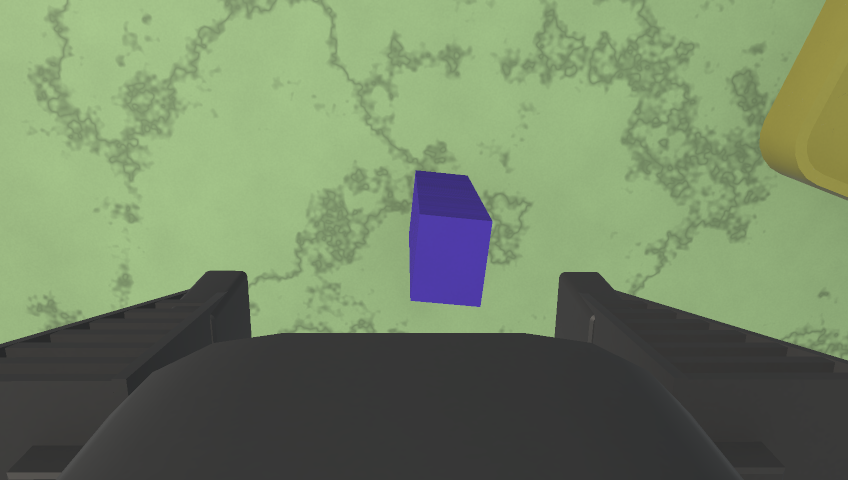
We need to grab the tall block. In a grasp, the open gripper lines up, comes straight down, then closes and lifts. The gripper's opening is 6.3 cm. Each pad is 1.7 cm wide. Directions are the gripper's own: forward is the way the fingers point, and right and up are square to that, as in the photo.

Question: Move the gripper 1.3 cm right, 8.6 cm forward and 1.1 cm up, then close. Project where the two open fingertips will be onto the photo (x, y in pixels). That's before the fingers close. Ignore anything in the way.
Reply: [349, 183] and [537, 184]

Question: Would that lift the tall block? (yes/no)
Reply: yes

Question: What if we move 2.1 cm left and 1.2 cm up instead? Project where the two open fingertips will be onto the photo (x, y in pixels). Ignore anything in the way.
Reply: [140, 259] and [456, 260]

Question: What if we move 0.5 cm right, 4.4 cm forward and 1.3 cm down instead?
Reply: [311, 298] and [534, 299]

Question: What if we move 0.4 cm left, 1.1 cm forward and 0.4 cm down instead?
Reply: [244, 315] and [524, 315]

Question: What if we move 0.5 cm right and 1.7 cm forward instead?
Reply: [291, 287] and [561, 288]

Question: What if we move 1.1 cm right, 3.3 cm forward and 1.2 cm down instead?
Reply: [327, 307] and [565, 308]

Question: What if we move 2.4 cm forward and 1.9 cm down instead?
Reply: [278, 350] and [528, 350]

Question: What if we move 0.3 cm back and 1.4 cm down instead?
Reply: [251, 385] and [554, 384]
